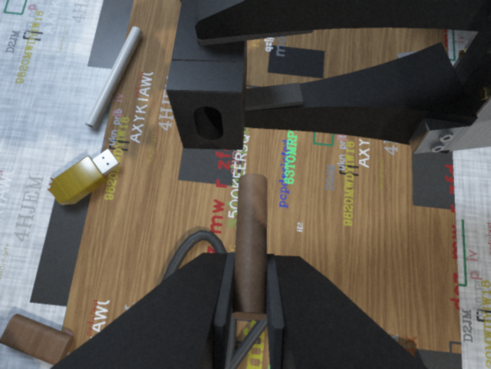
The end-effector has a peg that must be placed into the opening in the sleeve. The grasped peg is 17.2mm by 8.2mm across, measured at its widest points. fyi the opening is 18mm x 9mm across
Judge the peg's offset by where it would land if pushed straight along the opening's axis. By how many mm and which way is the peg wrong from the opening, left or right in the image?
14.9 mm right
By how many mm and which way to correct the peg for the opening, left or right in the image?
14.9 mm left
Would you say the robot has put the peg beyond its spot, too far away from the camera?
No
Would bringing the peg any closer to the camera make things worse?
Yes
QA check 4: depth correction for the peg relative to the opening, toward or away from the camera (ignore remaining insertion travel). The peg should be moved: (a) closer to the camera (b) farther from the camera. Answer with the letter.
b
